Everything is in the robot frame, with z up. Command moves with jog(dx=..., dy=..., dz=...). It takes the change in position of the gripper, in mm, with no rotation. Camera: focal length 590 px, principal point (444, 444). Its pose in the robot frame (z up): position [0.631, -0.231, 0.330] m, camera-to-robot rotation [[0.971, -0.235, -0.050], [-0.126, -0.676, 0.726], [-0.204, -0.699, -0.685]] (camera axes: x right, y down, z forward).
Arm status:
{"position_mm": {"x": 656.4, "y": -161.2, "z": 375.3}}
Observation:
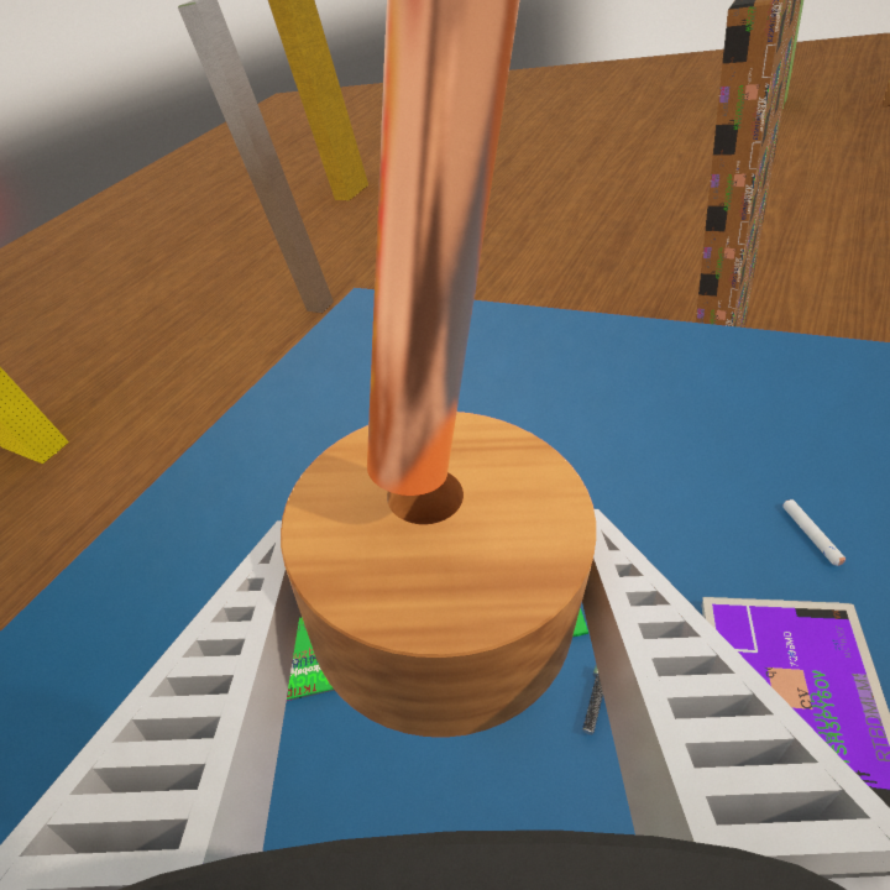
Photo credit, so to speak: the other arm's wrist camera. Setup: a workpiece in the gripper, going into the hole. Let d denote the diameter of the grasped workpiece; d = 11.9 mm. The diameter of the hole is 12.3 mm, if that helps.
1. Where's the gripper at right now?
{"x": 656.4, "y": -161.2, "z": 375.3}
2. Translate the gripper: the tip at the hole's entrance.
jog(dx=0.8, dy=2.1, dz=-8.9)
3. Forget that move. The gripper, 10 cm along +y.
jog(dx=0.0, dy=100.0, dz=0.0)
